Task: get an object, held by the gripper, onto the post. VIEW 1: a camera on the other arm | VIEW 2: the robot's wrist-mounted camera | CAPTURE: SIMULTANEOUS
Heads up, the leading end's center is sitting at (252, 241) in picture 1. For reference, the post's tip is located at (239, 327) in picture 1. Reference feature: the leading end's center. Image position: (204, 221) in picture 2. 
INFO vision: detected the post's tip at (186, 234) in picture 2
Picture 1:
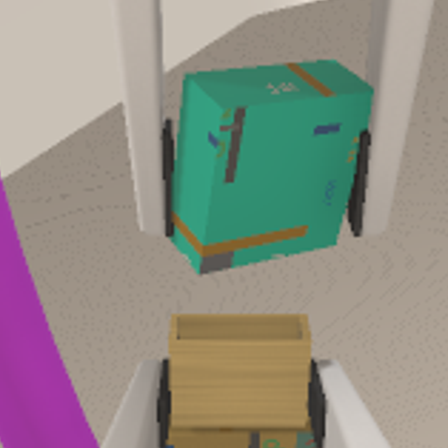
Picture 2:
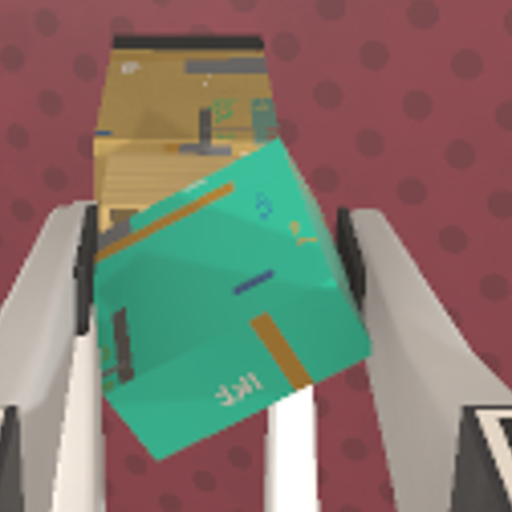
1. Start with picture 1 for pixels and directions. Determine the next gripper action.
Tilt the object's back end 8° to the left and 8° further from the camera, pivoting on its leading end. Turn it 29° clockwise, as seen from its back end. Move the object 2 mm to the left and 10 mm nearer to the camera. Then push it straight on.
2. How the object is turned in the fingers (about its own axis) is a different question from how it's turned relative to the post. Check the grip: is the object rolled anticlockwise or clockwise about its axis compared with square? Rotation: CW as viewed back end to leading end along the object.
anticlockwise
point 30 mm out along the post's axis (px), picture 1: (242, 189)
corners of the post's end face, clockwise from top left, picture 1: (171, 314), (307, 314), (311, 340), (168, 340)
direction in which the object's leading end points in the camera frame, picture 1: [-0.13, 0.75, 0.65]
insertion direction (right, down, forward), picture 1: [0.00, 0.84, 0.54]
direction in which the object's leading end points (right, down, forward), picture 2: [-0.15, -0.52, 0.84]
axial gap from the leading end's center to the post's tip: 15 mm
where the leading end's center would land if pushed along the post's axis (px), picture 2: (203, 181)
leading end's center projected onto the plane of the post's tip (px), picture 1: (250, 303)
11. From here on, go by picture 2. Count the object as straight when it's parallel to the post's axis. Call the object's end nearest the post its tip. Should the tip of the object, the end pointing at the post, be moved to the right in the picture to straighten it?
Yes
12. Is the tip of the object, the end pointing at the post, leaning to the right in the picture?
No
